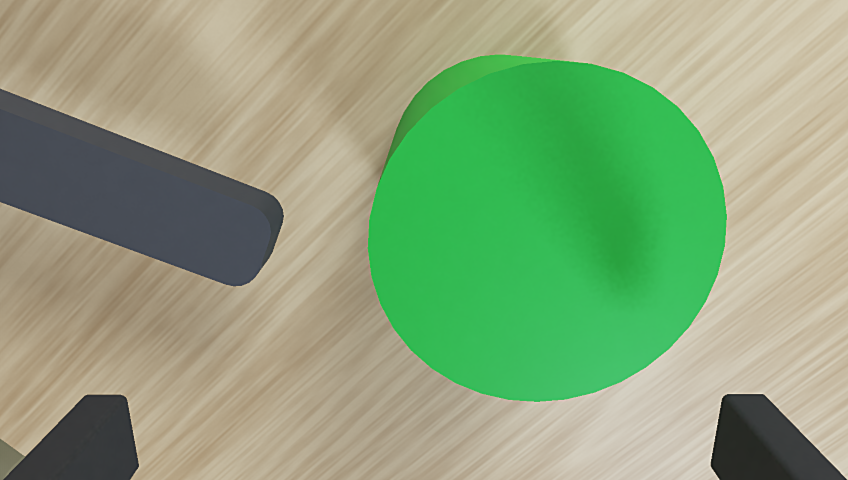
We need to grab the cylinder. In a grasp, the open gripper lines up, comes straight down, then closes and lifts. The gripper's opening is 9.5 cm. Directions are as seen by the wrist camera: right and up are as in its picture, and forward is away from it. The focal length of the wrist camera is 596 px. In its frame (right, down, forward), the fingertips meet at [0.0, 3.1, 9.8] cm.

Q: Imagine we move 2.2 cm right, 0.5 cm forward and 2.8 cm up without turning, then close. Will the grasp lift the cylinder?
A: No.

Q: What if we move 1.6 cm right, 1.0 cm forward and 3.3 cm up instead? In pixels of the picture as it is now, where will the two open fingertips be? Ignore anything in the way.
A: [252, 231] and [776, 230]
